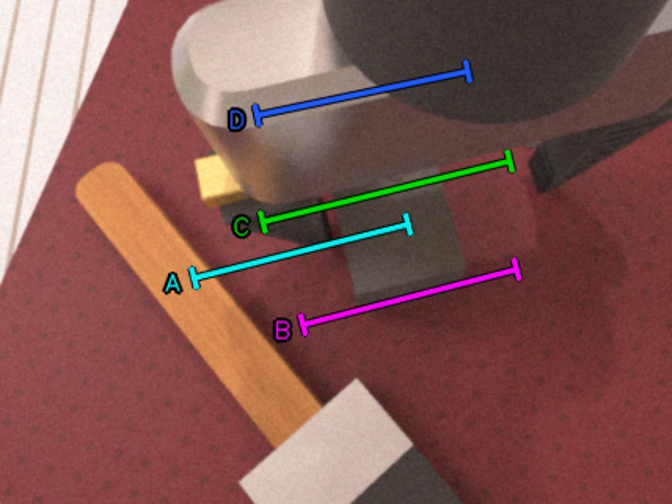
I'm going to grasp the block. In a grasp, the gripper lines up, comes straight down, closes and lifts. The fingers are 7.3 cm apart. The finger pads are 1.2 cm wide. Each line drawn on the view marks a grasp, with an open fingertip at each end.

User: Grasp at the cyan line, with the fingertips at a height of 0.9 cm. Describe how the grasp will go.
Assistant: A finger hits the block on the way in.
